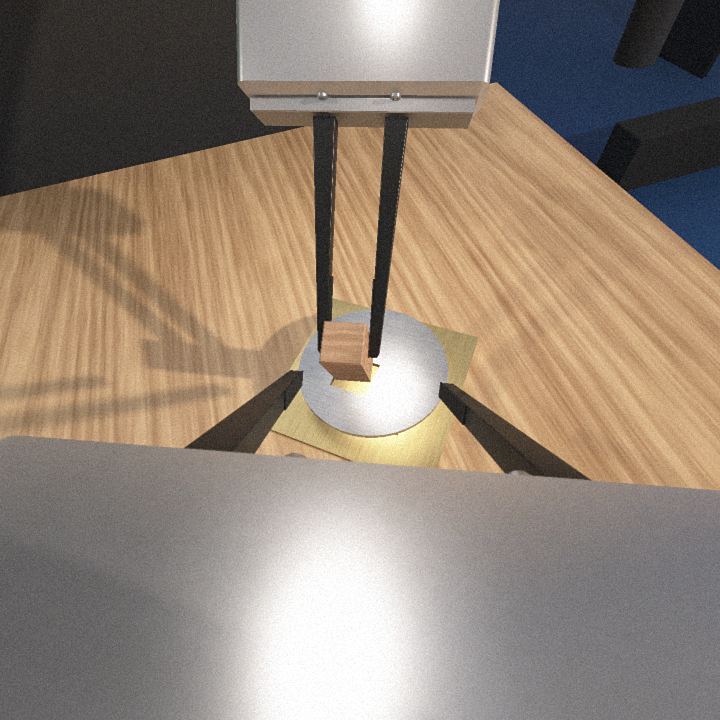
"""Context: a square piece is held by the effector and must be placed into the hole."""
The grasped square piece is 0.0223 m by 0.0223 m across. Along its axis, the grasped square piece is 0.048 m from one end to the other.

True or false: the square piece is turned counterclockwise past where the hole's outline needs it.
True
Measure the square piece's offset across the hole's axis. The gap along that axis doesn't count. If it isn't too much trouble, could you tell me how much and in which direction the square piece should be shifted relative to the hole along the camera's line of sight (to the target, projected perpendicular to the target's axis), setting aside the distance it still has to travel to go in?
1.6 mm toward the camera
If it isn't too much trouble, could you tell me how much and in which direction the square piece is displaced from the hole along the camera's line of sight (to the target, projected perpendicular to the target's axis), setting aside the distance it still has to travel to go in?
1.6 mm away from the camera
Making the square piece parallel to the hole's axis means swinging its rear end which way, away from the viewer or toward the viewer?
Away
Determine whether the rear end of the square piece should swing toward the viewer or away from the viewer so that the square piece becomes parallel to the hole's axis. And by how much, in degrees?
Away, 19°
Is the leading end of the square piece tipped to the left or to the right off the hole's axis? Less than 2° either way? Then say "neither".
Right
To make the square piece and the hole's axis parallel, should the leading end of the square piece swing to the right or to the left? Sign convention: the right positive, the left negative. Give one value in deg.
-6
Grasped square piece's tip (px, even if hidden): [355, 364]
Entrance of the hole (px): [355, 374]
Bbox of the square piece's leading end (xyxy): [337, 347, 373, 381]
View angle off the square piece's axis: 16°
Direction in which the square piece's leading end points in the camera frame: [0.12, 0.21, 0.97]
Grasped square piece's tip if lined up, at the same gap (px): [354, 366]
